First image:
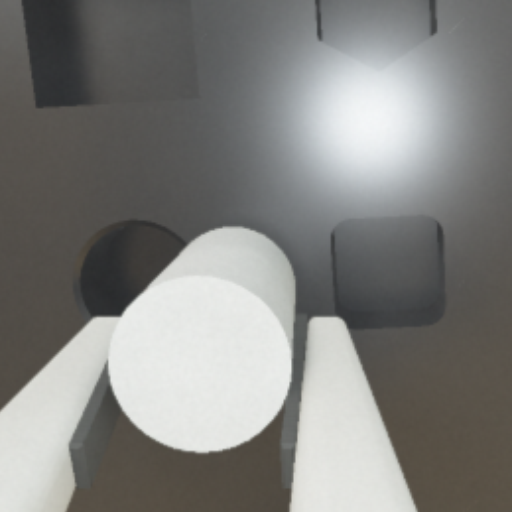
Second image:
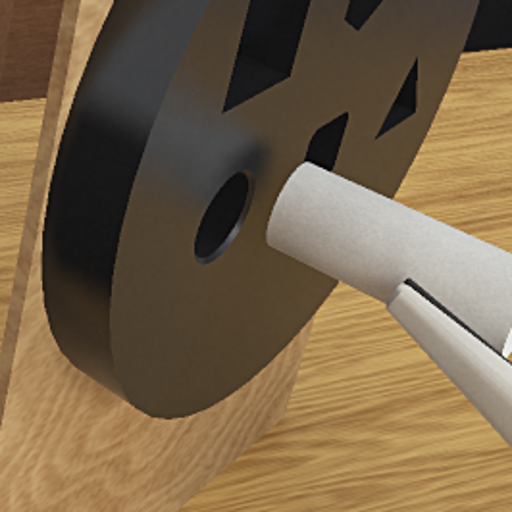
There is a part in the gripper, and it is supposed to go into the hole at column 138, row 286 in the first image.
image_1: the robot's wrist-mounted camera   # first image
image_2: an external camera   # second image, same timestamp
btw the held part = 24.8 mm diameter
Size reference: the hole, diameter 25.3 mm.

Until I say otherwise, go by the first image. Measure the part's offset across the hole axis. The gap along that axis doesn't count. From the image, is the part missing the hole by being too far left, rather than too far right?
No
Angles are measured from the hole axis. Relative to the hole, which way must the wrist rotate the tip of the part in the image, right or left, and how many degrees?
Right, 3.9 degrees
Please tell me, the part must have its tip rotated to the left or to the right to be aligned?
To the right.
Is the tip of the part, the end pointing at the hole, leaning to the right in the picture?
No
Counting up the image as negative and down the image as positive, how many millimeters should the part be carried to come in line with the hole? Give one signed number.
+0.8 mm
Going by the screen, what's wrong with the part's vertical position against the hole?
It's high
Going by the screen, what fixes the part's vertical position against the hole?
Bring it lower
